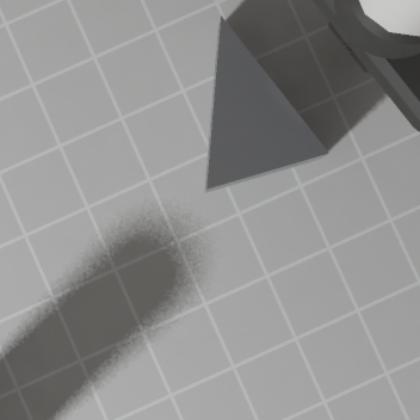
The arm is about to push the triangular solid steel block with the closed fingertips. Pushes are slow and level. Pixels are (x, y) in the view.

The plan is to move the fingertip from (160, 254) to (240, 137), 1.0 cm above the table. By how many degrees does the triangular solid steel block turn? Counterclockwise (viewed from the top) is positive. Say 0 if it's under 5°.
0
